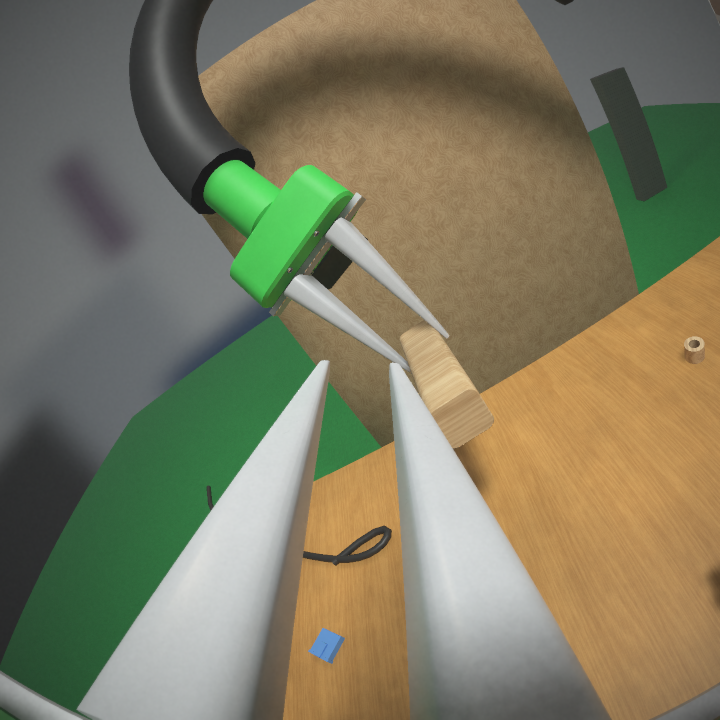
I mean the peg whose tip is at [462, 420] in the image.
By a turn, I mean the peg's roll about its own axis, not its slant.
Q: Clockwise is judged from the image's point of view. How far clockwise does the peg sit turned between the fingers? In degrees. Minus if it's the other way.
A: 17
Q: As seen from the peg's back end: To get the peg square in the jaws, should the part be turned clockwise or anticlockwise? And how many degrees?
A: clockwise, 17 degrees
